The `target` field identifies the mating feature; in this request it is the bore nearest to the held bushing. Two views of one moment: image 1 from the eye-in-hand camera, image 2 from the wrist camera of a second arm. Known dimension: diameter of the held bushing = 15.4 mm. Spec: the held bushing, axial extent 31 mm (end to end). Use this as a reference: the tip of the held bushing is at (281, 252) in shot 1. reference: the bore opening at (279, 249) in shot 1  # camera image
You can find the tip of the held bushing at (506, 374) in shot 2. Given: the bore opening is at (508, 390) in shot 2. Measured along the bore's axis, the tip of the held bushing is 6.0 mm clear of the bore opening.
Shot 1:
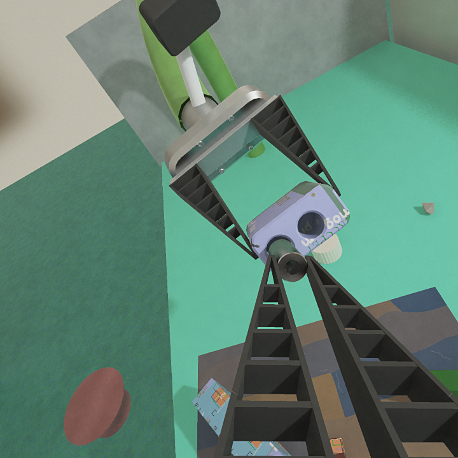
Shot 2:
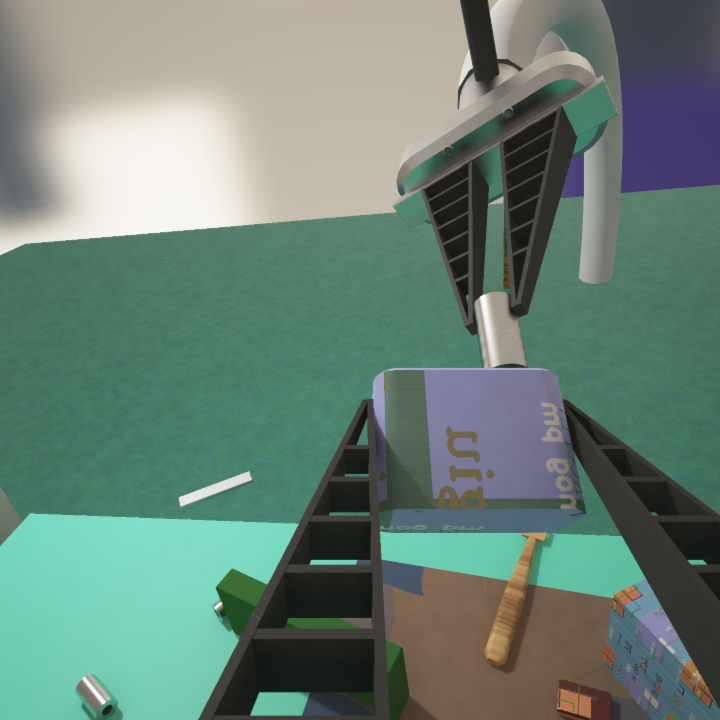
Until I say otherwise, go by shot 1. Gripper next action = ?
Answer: It's lined up and straight, so push it straight in.
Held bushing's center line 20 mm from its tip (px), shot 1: (288, 261)
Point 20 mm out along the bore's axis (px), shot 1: (285, 258)
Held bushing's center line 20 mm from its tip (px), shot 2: (497, 326)
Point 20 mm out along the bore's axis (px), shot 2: (500, 340)
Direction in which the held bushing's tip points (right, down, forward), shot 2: [0.01, 0.86, -0.50]
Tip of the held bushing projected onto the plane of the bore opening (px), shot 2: (508, 390)
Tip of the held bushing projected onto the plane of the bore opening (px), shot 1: (280, 249)
